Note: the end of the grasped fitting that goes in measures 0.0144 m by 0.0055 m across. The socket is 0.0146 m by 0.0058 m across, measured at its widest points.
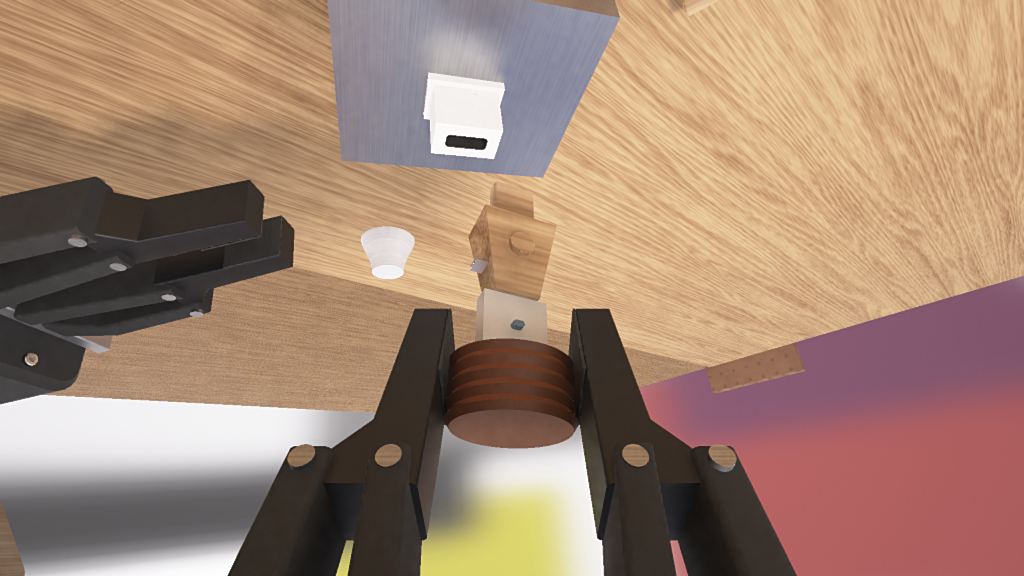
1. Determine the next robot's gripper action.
Tilt the grasped fitting's tail end 6° right and 11° away from the camera, pivoting on its tip. Twist it 9° counterclockwise, as seen from its tail end. Shift the grasped fitting 14.0 mm left and 0.6 mm away from the camera. Then push it straight in.
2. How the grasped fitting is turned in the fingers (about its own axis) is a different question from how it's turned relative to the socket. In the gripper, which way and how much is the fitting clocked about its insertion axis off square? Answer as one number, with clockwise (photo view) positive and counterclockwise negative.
23°
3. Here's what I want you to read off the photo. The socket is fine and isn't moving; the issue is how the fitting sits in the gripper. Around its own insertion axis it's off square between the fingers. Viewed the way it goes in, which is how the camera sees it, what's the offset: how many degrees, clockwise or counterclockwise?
23 degrees clockwise
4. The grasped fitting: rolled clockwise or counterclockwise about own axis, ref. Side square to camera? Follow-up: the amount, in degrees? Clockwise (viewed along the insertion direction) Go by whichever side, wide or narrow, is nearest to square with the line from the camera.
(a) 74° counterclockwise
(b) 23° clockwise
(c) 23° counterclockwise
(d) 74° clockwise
b
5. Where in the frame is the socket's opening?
(466, 142)
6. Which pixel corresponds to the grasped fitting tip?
(511, 192)
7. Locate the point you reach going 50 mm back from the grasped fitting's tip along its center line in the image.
(511, 317)
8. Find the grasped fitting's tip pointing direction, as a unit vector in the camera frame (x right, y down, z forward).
[0.00, -0.81, 0.58]
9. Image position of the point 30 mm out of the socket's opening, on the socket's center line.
(472, 211)
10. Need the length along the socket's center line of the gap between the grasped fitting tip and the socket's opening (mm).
24.1 mm
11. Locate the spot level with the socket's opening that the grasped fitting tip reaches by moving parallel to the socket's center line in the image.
(504, 137)
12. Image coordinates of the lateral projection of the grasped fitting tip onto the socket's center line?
(470, 197)
